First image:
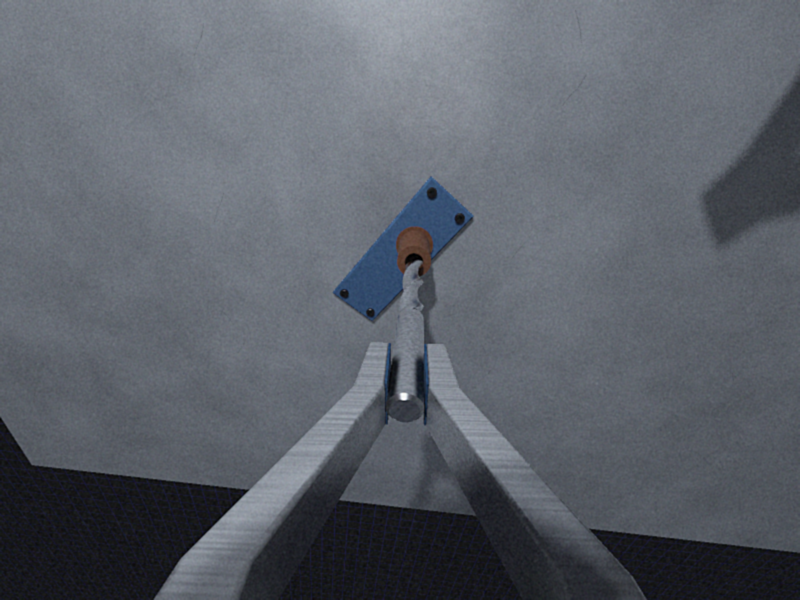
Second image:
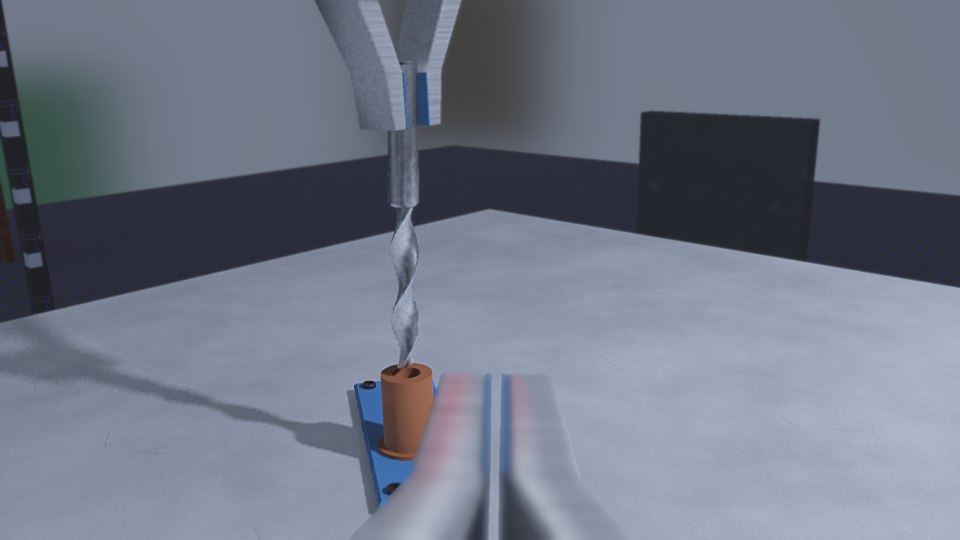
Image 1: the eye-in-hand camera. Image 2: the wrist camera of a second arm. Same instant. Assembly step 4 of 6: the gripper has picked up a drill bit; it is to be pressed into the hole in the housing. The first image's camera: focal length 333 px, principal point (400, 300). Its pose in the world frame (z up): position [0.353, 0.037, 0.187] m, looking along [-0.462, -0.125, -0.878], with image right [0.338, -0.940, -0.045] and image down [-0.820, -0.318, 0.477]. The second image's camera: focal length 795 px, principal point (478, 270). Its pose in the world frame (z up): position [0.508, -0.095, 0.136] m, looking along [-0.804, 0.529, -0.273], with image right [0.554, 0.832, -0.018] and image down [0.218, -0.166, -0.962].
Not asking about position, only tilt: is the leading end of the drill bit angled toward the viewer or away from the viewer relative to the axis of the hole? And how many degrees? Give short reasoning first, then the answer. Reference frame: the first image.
If it were straight, the drill bit would be seen about 22° from end-on
It's seen about 21° from end-on
Its back end leans 22 - 21 = 1° toward the viewer, so its leading end points away from the viewer
Answer: away, 1 deg
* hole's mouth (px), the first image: (414, 262)
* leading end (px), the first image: (414, 264)
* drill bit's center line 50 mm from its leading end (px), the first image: (410, 315)
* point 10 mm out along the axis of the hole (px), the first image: (413, 270)
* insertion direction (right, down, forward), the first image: [0.04, -0.48, 0.88]
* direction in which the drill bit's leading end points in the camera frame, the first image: [0.06, -0.45, 0.89]
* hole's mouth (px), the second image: (406, 372)
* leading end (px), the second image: (405, 363)
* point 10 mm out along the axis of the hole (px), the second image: (405, 343)
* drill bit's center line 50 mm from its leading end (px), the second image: (403, 211)
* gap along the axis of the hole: 3.3 mm
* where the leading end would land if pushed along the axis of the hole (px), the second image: (406, 372)
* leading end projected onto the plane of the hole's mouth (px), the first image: (414, 262)
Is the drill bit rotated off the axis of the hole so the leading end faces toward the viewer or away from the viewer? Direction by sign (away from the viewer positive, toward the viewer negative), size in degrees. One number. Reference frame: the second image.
0
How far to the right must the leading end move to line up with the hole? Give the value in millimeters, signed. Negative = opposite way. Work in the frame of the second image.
0.1
